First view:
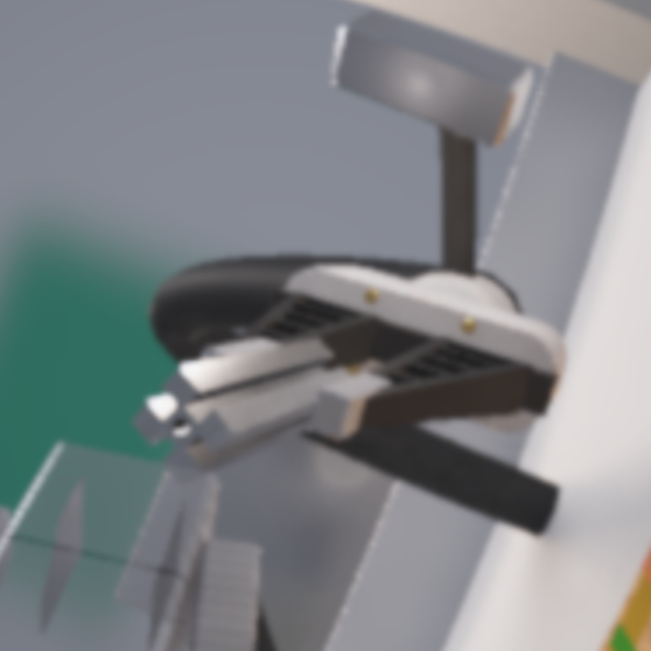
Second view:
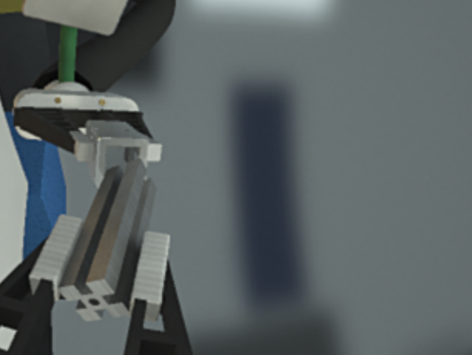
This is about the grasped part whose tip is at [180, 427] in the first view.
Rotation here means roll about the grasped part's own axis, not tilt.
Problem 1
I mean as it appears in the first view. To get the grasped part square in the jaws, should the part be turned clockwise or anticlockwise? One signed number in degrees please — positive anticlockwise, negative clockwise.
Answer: 31
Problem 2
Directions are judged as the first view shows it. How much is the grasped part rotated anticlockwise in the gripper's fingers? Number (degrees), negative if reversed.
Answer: -31
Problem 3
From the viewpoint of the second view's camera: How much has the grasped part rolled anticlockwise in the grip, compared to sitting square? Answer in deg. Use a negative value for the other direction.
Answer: 31
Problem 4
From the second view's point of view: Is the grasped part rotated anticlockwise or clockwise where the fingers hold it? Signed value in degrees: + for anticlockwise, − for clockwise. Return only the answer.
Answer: 31
